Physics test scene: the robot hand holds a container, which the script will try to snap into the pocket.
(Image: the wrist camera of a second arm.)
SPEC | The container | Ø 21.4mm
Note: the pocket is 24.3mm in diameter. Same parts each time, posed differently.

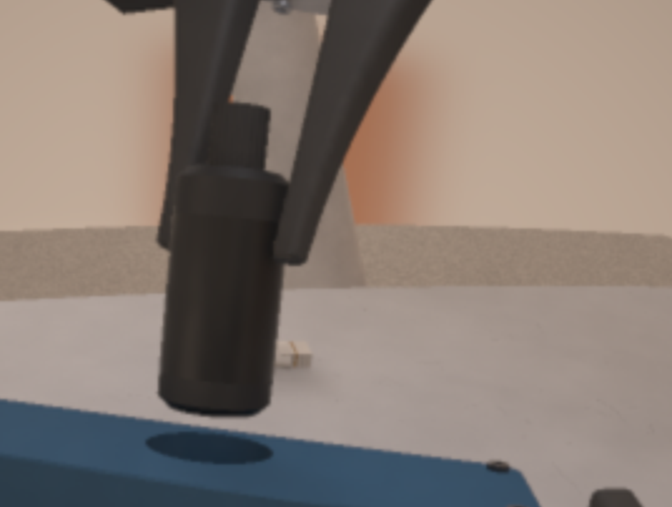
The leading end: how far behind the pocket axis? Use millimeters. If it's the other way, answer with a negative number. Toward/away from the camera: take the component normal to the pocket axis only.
0
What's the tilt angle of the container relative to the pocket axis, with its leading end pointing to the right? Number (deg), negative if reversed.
0
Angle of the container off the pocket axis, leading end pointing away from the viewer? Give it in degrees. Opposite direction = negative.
0
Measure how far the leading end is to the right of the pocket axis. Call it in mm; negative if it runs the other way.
0
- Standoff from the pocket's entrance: 8 mm

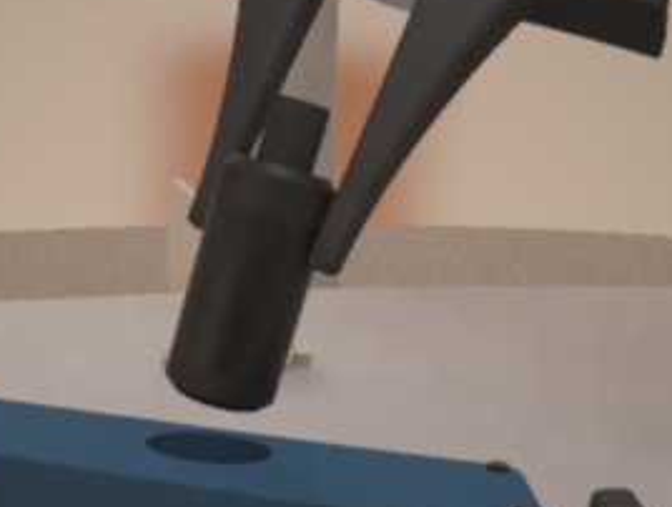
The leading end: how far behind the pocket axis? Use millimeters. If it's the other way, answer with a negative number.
1
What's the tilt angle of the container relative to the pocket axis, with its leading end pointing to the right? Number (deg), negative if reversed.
-10
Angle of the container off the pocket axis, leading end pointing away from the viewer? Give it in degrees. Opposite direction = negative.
6
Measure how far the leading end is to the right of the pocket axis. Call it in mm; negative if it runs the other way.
1
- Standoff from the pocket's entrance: 10 mm

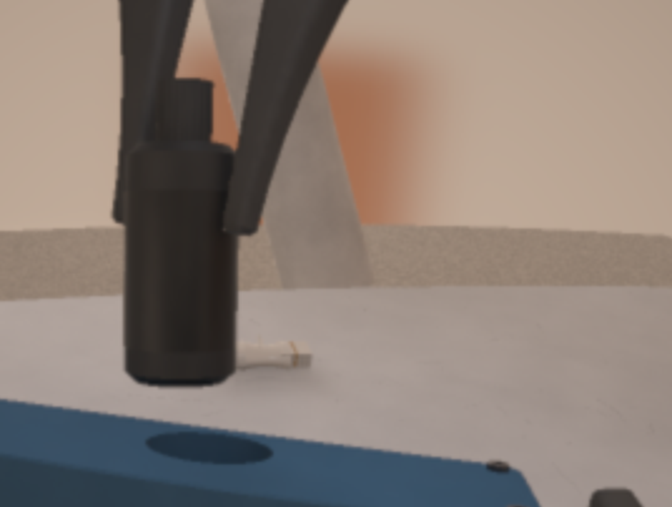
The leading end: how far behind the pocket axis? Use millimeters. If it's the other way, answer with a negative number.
3
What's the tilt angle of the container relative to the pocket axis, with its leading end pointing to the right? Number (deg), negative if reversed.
4
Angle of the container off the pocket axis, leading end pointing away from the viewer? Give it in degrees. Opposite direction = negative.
0
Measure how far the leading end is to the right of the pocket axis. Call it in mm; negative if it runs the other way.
-7
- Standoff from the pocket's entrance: 12 mm

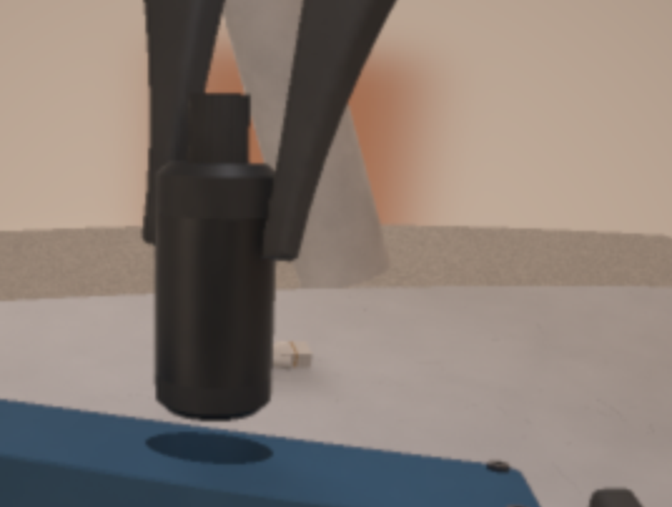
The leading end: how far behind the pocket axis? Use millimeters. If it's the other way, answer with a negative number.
-3
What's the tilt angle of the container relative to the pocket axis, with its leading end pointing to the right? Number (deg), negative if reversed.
4
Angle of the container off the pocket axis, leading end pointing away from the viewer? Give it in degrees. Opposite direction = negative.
7
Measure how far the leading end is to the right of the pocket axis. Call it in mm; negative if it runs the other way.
0
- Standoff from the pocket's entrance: 8 mm

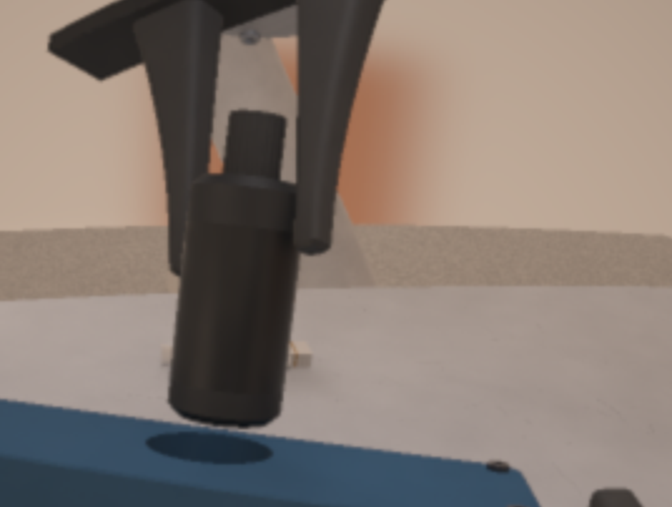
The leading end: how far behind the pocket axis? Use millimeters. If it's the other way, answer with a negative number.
-1
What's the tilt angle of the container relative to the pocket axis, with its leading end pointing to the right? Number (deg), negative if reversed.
-1
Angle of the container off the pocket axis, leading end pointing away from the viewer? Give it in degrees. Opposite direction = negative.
0
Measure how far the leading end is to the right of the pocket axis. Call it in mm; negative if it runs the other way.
2
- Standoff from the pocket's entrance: 6 mm

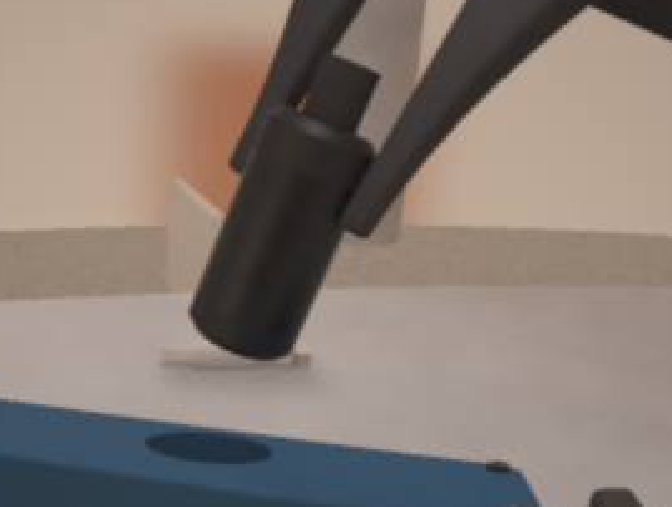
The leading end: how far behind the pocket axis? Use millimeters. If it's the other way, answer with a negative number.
5
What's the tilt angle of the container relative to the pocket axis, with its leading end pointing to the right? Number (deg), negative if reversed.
-16
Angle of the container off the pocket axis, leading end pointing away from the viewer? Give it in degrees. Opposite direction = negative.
14
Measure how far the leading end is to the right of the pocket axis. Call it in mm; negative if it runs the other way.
3
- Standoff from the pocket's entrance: 20 mm

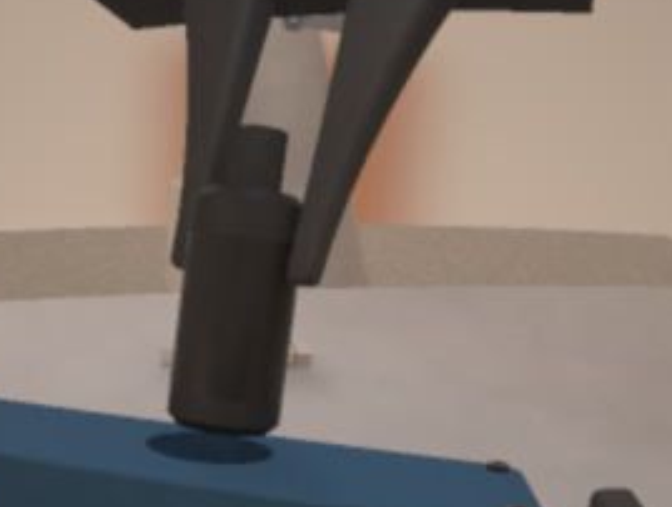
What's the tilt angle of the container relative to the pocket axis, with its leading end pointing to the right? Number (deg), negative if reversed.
-2
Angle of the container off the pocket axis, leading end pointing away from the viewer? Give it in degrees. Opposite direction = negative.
-3
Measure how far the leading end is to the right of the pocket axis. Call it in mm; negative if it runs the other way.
2
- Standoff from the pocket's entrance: 4 mm

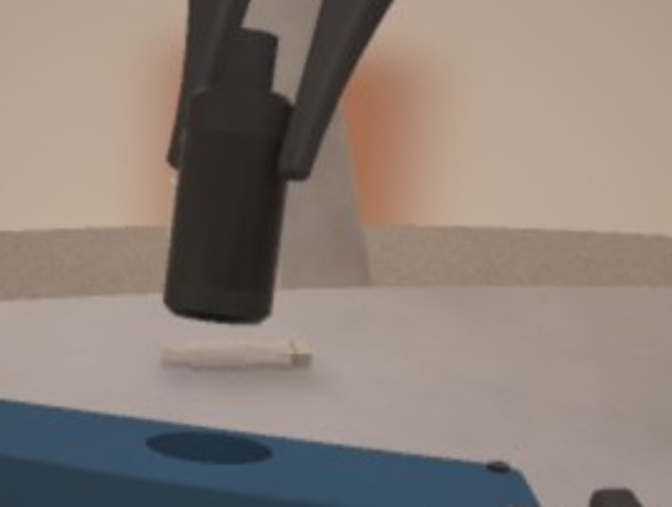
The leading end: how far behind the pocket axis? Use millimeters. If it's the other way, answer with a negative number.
9
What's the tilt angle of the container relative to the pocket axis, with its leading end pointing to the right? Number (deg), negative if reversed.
-1
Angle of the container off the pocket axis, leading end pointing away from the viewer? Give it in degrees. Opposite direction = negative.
1
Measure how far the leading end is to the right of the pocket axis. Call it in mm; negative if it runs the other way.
-1
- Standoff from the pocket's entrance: 24 mm
